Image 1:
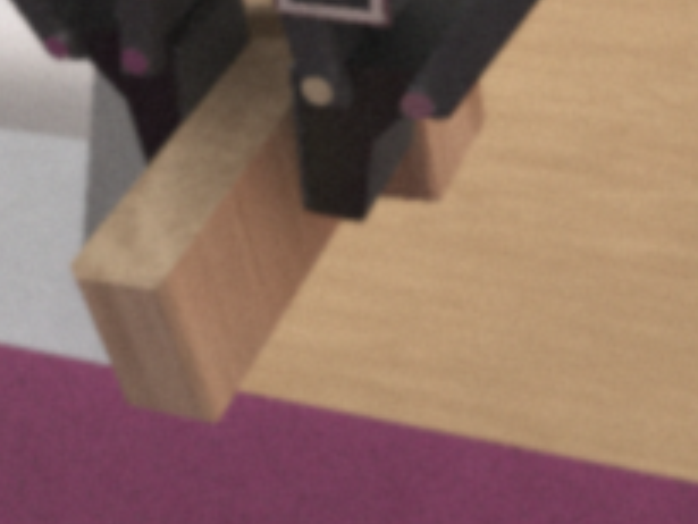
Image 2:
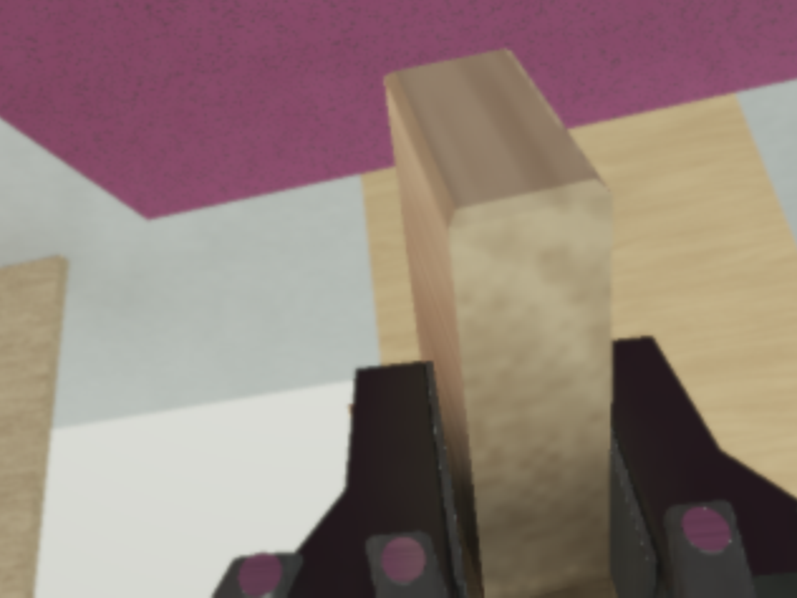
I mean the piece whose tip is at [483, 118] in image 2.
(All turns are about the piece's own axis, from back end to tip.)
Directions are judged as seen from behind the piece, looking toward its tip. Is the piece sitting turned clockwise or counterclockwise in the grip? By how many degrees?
clockwise, 8 degrees
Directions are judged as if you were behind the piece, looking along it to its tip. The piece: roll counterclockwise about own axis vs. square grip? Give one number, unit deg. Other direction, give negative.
-8
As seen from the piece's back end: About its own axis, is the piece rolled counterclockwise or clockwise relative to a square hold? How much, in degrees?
clockwise, 8 degrees
